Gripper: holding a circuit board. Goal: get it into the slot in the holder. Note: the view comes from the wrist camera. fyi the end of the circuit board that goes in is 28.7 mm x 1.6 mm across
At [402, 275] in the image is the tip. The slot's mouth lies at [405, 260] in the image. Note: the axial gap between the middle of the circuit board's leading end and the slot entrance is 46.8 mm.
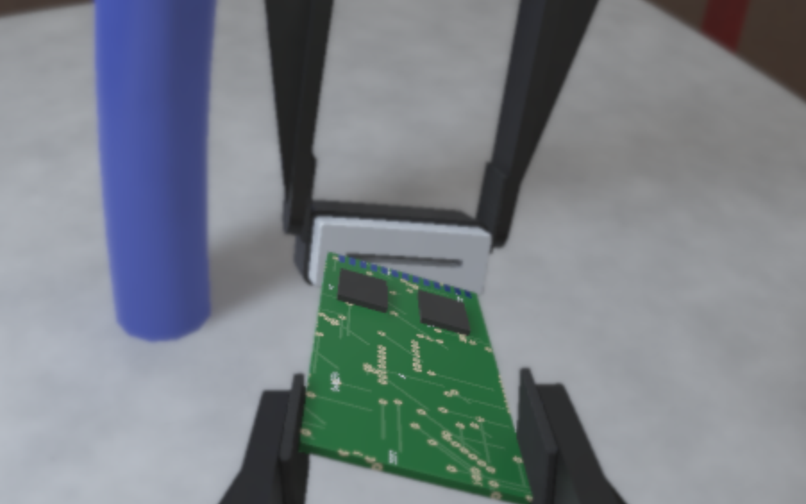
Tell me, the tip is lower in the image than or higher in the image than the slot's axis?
Higher
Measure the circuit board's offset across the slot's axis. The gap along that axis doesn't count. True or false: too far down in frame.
False
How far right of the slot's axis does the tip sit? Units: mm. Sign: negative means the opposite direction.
-13.3
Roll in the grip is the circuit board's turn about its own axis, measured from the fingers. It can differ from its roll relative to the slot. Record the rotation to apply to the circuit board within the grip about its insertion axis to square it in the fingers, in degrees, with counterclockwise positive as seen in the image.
+18°
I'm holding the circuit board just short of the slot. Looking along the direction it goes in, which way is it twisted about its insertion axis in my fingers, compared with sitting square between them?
Clockwise
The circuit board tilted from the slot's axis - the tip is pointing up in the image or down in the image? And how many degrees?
Up, 5°
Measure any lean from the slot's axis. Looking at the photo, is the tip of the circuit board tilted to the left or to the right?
To the right.
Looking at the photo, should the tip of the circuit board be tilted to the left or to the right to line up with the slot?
To the left.
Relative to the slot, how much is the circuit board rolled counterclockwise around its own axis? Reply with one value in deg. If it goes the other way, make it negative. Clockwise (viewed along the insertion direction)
-9
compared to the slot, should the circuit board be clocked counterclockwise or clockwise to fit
counterclockwise
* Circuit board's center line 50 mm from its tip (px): [412, 403]
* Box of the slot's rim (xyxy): [344, 252, 463, 268]
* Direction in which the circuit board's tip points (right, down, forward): [-0.02, -0.44, 0.90]
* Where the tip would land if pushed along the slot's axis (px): [350, 224]
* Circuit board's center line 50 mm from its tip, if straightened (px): [498, 372]
